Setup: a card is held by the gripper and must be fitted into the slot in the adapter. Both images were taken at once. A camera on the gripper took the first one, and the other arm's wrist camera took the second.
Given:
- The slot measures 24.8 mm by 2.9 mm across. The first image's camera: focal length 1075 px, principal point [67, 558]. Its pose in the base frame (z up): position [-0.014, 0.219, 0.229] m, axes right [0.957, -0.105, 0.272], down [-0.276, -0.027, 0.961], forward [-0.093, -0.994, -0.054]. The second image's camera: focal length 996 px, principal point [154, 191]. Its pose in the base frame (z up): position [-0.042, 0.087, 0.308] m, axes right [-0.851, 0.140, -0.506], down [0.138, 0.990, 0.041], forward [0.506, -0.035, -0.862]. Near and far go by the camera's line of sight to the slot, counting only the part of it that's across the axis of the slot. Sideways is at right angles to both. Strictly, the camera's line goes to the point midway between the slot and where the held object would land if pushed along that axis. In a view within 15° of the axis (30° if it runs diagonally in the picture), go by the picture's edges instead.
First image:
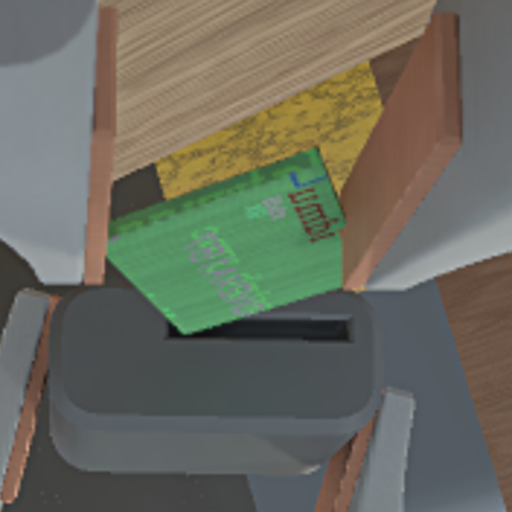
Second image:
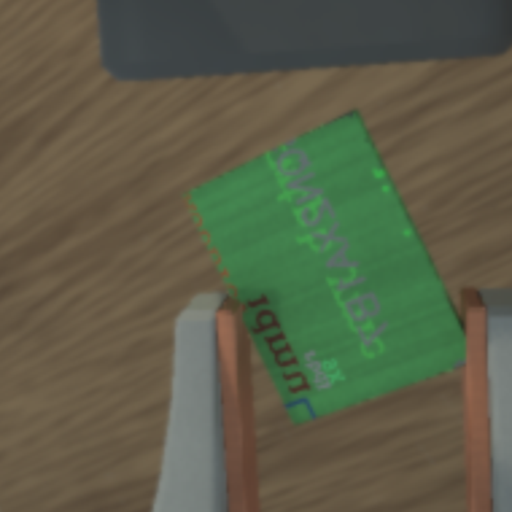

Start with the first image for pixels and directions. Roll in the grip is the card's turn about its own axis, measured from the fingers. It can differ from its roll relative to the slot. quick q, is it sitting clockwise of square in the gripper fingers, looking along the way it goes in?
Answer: no
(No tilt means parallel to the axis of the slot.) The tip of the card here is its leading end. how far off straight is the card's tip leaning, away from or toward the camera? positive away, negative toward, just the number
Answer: +12°
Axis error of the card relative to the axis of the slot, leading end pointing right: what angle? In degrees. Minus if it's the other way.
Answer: 20
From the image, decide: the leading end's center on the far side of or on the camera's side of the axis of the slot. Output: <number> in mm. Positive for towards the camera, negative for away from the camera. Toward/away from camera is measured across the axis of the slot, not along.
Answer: 0
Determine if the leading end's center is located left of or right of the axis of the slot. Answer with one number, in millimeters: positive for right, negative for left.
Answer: 0
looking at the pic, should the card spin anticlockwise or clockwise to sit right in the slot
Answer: clockwise
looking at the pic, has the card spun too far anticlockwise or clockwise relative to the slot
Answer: anticlockwise
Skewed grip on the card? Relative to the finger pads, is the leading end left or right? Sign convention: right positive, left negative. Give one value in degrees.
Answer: 23
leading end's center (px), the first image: [272, 300]
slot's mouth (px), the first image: [258, 326]
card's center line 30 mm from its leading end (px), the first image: [206, 204]
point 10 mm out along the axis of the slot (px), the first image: [272, 299]
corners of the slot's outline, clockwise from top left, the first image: [167, 314], [349, 318], [349, 338], [167, 335]
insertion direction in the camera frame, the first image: [0.00, 0.14, 0.99]
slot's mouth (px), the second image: [261, 72]
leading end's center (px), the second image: [266, 152]
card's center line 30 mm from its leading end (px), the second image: [376, 377]
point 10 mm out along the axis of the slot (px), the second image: [266, 155]
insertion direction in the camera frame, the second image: [-0.07, -0.99, -0.10]
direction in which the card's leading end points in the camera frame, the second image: [-0.44, -0.90, 0.03]
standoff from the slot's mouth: 10 mm
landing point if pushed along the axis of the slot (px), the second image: [261, 72]
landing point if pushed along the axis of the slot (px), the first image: [258, 327]
